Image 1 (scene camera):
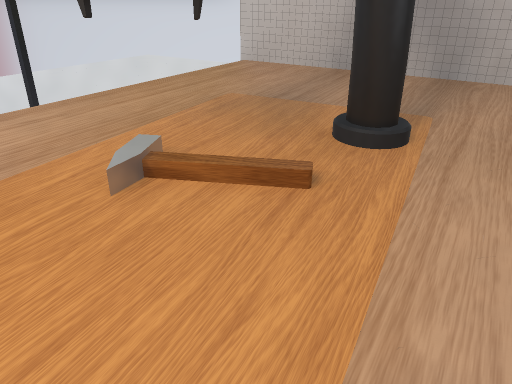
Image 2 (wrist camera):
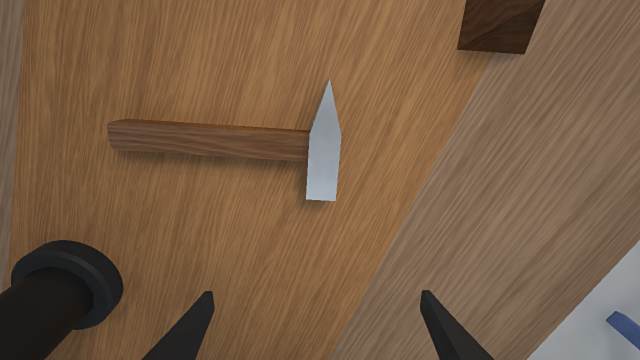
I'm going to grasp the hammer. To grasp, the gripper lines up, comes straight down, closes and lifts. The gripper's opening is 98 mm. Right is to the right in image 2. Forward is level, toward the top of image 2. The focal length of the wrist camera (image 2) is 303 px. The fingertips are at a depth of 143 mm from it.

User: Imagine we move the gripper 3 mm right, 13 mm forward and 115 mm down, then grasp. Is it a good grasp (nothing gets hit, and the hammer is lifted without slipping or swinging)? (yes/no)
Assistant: yes
